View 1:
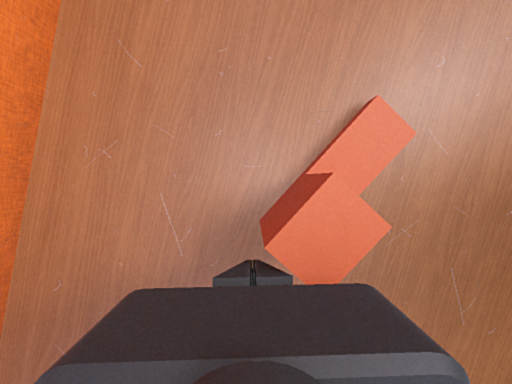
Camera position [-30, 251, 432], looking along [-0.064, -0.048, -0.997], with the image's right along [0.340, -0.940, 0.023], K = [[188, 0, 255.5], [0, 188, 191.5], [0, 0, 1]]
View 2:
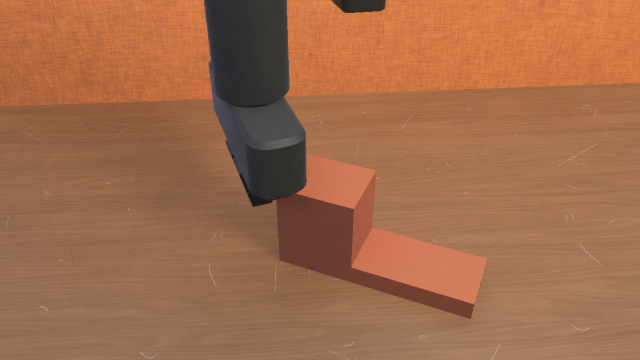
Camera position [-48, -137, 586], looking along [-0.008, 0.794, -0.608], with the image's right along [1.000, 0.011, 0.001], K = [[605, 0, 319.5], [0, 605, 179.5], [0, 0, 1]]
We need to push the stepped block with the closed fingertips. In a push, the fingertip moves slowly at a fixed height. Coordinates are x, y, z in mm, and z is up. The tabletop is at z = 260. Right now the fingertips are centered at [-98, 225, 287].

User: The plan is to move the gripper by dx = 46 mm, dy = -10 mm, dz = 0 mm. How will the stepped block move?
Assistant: It slides, and turns clockwise by about 10° (seen from above).

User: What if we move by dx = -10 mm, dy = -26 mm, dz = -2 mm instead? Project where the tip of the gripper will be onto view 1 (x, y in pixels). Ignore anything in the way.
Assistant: [278, 288]

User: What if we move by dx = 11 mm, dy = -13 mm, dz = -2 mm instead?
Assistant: [272, 260]

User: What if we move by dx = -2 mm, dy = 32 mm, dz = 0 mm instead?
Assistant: [213, 258]

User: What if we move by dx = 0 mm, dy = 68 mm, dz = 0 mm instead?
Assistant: [171, 241]

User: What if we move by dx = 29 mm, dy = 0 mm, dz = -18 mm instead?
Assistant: [263, 228]

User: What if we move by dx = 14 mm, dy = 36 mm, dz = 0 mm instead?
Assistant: [216, 238]

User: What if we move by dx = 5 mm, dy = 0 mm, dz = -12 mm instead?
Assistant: [254, 256]

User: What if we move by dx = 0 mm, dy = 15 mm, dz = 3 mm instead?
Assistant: [234, 264]
